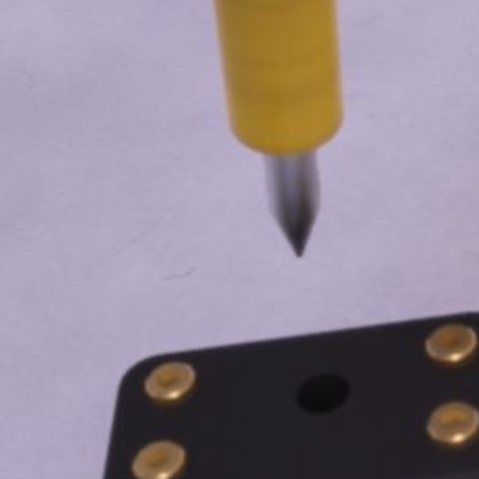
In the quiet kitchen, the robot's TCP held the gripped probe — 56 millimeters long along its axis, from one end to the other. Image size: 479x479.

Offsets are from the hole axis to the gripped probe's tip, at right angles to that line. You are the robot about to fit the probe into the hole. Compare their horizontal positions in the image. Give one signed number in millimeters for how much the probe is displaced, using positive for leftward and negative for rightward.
-1.6 mm
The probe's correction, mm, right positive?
-1.6 mm
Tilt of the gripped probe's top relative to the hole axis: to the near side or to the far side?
near side
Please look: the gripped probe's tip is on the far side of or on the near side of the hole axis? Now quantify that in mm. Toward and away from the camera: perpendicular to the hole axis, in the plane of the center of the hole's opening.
far side, 2.3 mm
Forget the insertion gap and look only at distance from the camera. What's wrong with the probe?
Too far from the camera.
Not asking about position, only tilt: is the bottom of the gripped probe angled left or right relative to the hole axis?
left
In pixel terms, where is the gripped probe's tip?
(299,254)
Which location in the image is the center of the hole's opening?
(323,393)
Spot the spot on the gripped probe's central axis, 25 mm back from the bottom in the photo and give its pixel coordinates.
(279,47)
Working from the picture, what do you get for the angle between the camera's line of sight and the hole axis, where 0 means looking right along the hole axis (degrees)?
46 deg
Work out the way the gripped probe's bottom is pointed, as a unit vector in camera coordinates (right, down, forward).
[-0.02, 0.66, 0.75]
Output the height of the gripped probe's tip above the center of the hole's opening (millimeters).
14.9 mm
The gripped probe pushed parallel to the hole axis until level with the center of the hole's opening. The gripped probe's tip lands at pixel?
(334,371)
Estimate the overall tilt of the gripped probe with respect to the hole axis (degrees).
13 deg
